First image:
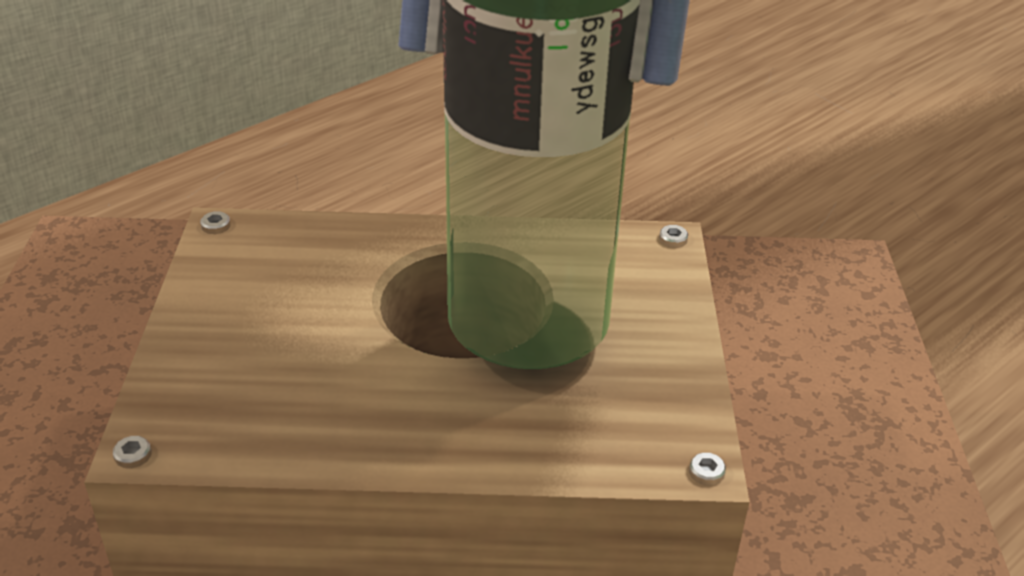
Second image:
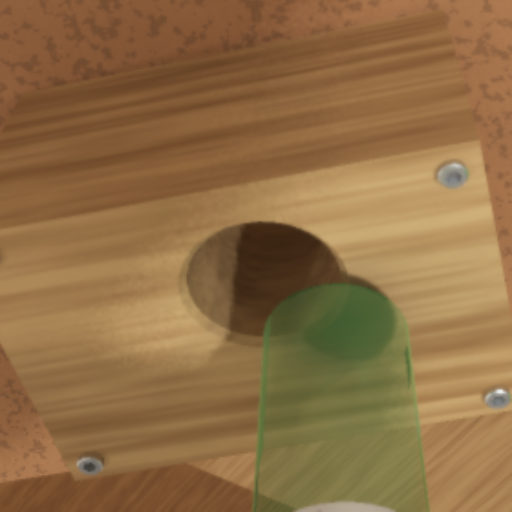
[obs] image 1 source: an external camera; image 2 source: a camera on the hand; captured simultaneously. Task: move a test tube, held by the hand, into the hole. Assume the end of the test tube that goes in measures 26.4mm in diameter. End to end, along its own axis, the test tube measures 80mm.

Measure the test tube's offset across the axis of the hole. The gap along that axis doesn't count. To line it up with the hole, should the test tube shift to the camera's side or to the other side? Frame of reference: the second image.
the camera's side
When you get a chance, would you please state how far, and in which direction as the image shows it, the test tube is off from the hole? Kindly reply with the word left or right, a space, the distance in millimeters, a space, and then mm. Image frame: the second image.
right 13 mm
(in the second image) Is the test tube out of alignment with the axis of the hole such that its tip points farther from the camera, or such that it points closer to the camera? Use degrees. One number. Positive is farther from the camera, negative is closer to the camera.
0
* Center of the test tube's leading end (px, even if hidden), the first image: [528, 318]
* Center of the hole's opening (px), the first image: [463, 296]
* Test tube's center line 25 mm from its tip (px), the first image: [534, 191]
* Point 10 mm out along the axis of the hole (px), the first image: [462, 250]
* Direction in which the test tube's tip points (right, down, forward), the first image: [-0.02, 0.77, 0.63]
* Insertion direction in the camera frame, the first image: [-0.02, 0.77, 0.63]
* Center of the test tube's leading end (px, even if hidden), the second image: [336, 332]
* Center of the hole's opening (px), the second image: [264, 286]
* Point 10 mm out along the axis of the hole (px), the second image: [260, 331]
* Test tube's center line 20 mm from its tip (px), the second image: [338, 433]
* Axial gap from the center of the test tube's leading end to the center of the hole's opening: 4 mm
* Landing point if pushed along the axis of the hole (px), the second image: [335, 314]
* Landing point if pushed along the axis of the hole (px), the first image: [528, 337]
